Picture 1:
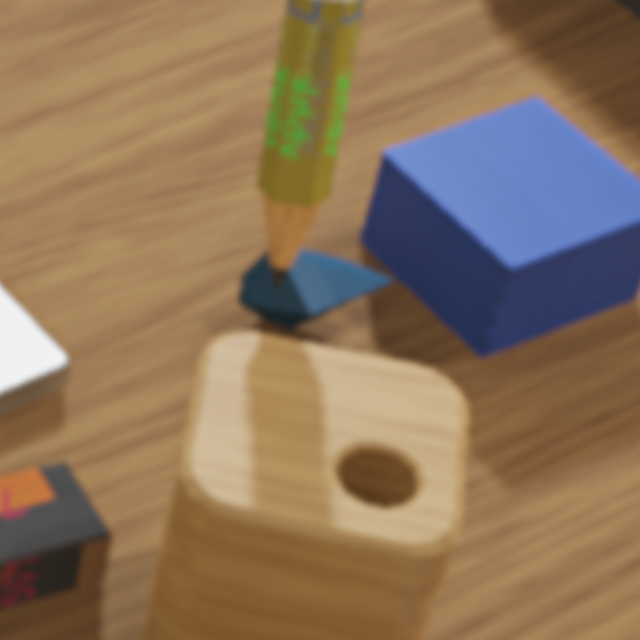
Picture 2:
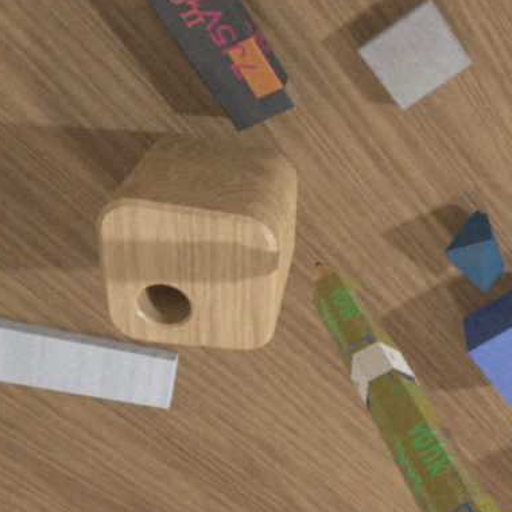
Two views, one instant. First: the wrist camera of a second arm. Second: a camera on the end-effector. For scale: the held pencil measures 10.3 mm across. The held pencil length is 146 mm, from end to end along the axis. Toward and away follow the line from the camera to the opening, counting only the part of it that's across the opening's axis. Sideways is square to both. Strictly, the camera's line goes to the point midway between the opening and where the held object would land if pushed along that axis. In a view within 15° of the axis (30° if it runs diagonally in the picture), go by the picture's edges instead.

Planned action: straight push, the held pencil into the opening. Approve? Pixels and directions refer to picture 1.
Not yet. Swing the held pencil's back end 4 deg to the right and 17 deg nearer to the camera, pivoting on its leading end. Shift the held pencil 20 mm to the right and 31 mm nearer to the camera. Then push it straight in.

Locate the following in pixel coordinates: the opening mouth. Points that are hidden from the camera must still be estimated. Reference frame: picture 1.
(378, 474)

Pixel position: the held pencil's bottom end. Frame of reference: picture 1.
(277, 286)

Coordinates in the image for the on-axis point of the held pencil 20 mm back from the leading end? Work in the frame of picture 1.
(298, 162)

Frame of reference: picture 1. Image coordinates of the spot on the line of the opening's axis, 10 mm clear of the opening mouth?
(393, 424)

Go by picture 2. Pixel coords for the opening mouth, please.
(163, 306)

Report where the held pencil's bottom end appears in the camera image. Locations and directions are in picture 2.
(317, 263)

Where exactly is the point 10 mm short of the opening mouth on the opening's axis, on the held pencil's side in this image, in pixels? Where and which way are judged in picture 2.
(152, 327)

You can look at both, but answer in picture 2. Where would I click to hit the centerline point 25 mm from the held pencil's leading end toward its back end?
(345, 312)

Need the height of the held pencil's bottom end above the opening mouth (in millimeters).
0

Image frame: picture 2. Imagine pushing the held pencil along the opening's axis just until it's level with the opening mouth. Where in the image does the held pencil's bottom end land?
(317, 263)

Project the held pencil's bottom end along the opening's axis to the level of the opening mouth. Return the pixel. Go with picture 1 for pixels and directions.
(276, 287)
